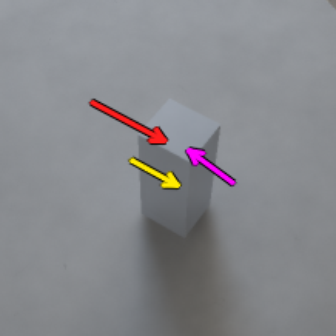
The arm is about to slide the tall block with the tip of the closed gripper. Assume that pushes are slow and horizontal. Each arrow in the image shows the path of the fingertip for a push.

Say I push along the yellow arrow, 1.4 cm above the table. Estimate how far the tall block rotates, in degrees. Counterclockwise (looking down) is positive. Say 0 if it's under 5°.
-40
